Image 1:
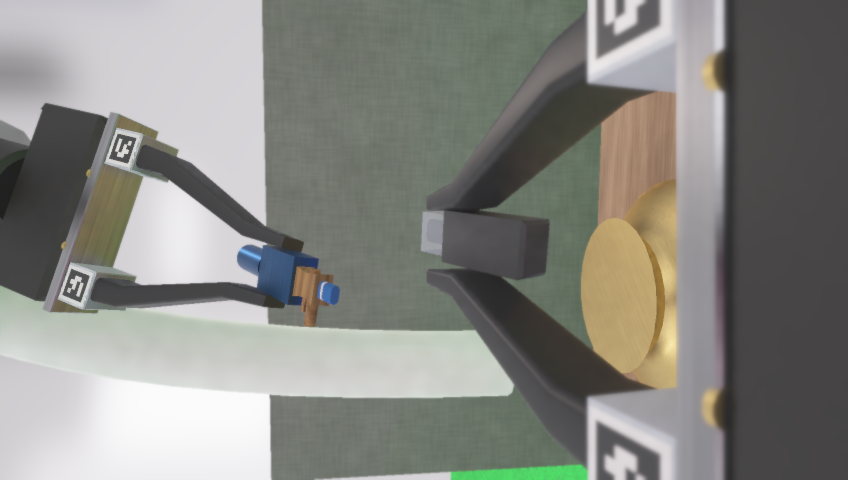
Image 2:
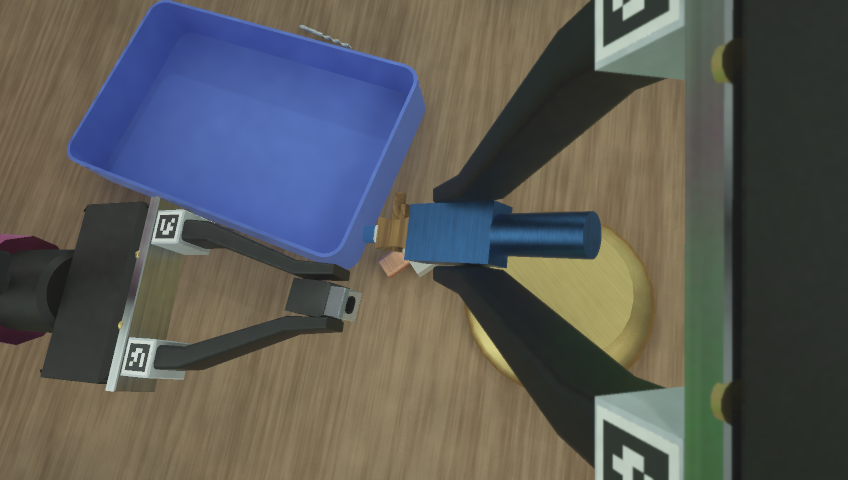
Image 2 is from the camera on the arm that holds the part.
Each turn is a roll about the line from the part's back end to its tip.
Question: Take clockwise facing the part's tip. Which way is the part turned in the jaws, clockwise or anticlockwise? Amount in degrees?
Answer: 10° anticlockwise
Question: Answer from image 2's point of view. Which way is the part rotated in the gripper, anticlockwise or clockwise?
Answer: clockwise
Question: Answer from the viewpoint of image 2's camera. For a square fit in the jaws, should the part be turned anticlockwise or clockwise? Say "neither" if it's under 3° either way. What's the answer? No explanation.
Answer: anticlockwise
